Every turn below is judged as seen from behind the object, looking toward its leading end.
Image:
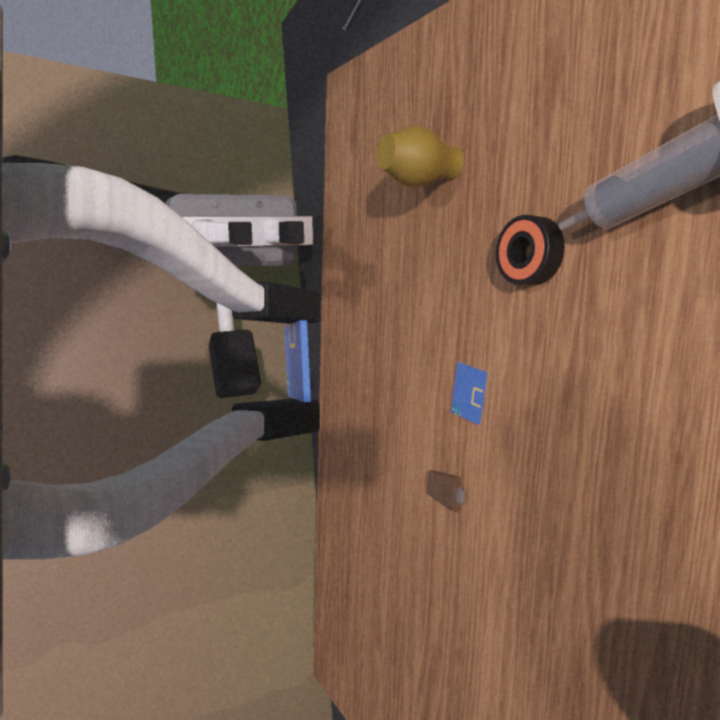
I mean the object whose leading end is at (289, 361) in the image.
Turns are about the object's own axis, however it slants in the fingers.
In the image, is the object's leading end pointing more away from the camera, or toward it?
away
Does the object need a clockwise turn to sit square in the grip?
yes
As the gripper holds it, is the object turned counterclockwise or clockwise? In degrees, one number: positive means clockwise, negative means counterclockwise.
-3
